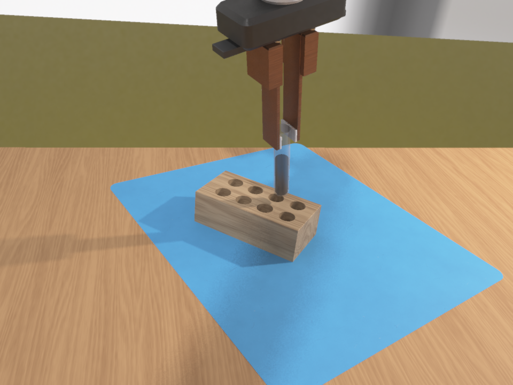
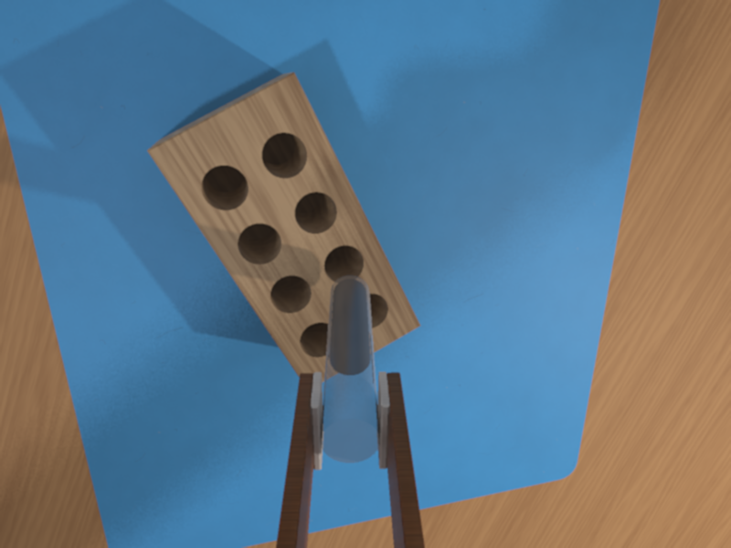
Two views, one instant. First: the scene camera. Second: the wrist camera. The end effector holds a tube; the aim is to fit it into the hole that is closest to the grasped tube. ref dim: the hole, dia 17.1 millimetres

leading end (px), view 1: (281, 191)
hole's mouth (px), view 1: (276, 197)
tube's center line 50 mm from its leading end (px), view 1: (281, 154)
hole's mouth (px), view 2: (344, 264)
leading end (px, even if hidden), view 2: (349, 291)
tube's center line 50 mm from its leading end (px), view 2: (350, 367)
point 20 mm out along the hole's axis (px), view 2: (355, 281)
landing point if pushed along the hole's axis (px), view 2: (343, 281)
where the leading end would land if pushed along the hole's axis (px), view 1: (280, 201)
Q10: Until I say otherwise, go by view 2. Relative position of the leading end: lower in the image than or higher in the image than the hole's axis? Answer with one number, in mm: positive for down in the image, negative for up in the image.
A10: 7.5
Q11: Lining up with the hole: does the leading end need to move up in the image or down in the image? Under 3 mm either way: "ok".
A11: up
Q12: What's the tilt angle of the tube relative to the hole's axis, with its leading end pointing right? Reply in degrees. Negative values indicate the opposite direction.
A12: 13
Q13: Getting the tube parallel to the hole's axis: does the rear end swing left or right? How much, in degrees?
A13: right, 13°
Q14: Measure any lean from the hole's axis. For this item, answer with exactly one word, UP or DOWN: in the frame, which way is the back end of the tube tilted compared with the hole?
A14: DOWN
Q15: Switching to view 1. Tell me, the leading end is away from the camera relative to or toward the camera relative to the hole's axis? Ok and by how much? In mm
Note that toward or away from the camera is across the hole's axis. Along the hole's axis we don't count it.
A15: toward, 5.8 mm
